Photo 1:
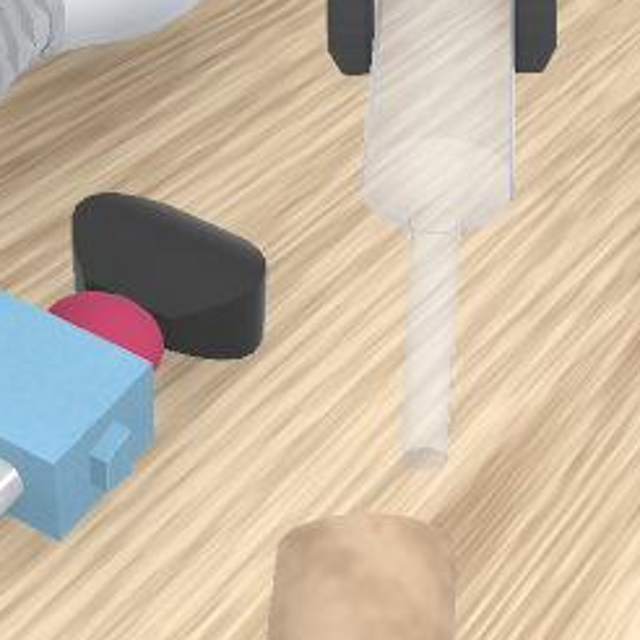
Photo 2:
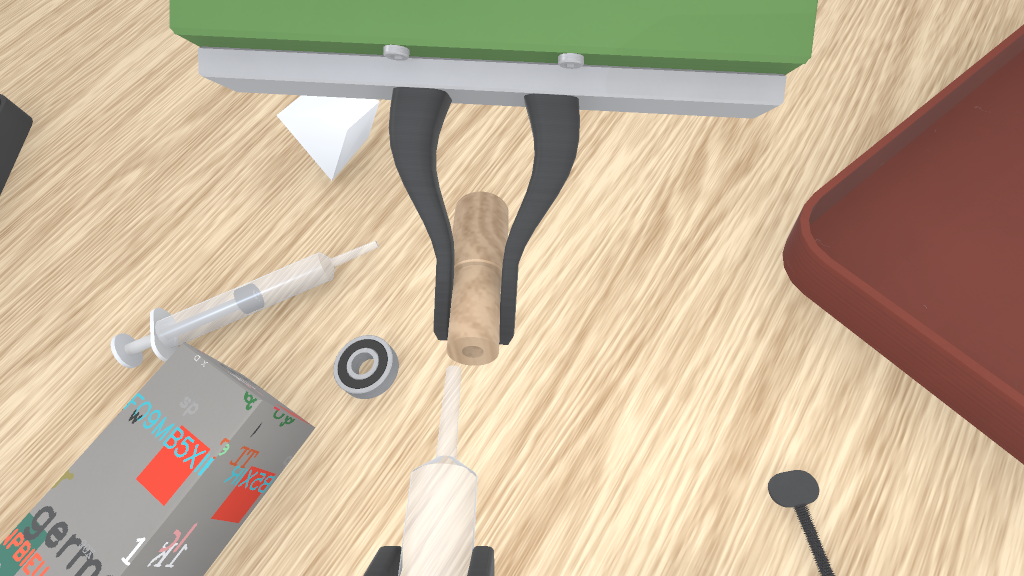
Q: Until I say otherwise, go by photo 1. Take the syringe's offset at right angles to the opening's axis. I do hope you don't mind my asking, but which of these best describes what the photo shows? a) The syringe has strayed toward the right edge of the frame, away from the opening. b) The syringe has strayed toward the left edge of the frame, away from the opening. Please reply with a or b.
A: a
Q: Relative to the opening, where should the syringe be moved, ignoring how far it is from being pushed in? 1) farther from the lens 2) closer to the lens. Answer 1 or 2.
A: 1
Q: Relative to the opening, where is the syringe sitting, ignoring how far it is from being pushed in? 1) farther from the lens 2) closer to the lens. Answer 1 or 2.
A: 2
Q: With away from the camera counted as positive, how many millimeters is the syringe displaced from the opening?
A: -2 mm
